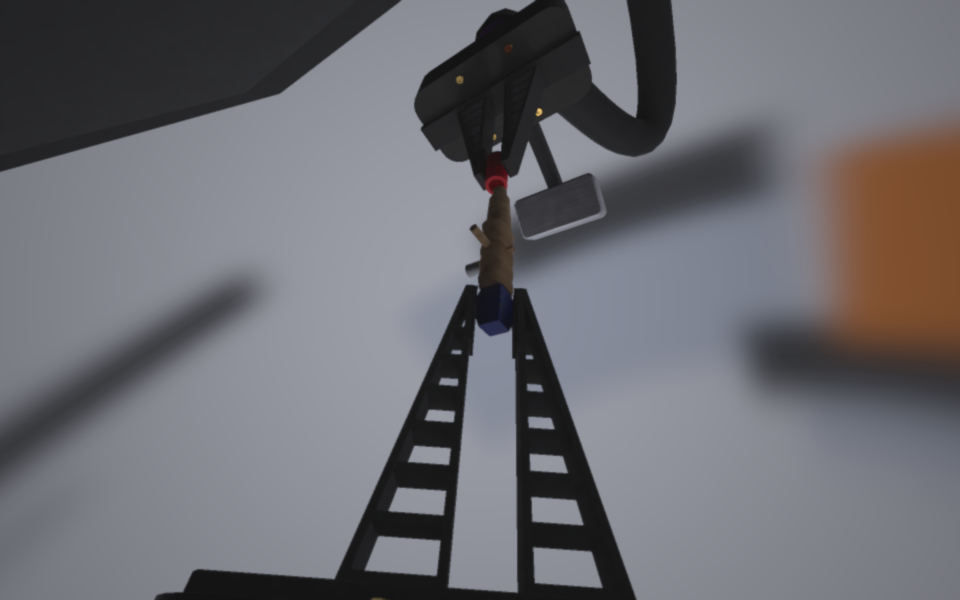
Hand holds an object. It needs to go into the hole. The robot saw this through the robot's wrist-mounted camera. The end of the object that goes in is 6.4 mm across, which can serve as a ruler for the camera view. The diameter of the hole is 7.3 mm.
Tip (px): (499, 191)
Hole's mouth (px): (496, 185)
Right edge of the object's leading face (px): (507, 191)
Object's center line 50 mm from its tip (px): (496, 280)
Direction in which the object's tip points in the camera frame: [0.06, -0.82, 0.58]
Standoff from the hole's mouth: 10.1 mm
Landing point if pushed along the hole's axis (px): (500, 179)
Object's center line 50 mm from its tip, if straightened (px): (496, 269)
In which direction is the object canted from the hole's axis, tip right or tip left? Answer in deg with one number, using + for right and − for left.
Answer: 0
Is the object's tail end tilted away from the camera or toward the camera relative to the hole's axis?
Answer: Away
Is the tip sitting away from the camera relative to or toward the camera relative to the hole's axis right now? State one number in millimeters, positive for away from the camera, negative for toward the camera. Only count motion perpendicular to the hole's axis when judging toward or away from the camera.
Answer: -3.5
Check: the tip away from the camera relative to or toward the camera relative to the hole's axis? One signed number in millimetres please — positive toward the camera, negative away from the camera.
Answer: 3.5
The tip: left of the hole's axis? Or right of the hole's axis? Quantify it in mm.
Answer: Right, 1.7 mm
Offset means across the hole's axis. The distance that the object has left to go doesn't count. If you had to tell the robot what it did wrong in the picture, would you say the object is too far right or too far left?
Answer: I'd say it's too far right.
